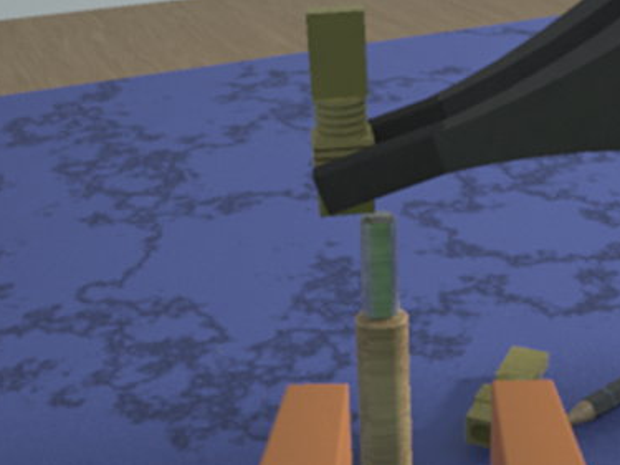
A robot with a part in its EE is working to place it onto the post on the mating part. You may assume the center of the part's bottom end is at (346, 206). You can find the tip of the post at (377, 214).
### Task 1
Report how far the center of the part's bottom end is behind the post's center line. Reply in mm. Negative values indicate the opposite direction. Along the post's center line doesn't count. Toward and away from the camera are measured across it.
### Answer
-1.1
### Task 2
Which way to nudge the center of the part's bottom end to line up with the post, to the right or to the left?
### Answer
Right
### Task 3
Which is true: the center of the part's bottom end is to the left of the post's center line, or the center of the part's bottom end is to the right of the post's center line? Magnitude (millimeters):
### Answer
Left, 9.0 mm
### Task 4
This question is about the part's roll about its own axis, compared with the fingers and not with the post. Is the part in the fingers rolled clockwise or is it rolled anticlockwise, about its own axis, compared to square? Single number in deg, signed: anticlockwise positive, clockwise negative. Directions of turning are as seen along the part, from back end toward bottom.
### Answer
3.4
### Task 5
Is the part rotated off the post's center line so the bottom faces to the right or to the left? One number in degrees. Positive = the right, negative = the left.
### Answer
0.7
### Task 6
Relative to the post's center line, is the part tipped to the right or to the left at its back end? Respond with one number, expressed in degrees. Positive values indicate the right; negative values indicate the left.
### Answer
-0.7
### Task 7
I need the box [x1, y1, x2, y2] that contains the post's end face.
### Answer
[364, 210, 391, 217]
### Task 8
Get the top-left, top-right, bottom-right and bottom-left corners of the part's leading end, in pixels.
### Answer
(317, 199), (372, 195), (375, 213), (319, 218)
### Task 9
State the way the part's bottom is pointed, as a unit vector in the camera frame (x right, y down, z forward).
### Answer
[0.03, 0.93, 0.37]
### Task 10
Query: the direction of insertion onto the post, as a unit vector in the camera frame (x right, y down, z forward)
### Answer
[0.02, 0.94, 0.34]
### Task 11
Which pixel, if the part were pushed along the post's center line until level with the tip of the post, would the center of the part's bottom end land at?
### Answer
(346, 216)
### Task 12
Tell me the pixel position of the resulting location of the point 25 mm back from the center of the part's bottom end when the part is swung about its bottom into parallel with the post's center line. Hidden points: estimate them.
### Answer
(342, 124)
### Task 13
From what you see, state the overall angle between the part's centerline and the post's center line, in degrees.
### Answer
2.2°
